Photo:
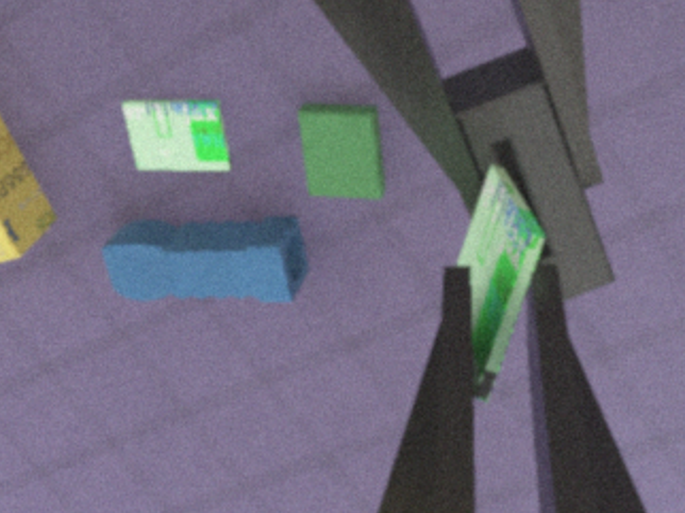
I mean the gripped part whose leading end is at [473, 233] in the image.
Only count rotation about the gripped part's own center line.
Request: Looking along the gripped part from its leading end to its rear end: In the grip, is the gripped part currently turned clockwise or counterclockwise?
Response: counterclockwise

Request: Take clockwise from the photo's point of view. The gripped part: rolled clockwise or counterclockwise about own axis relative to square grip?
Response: clockwise

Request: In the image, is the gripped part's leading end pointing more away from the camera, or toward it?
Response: away
